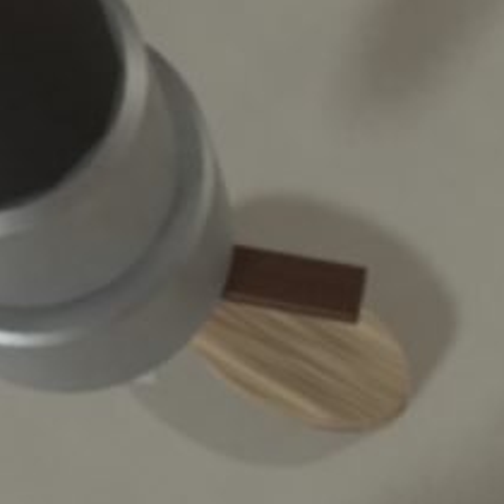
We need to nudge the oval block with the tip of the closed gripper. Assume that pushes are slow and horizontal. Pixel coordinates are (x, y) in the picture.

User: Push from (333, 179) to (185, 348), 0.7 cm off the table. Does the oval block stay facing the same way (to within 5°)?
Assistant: No.
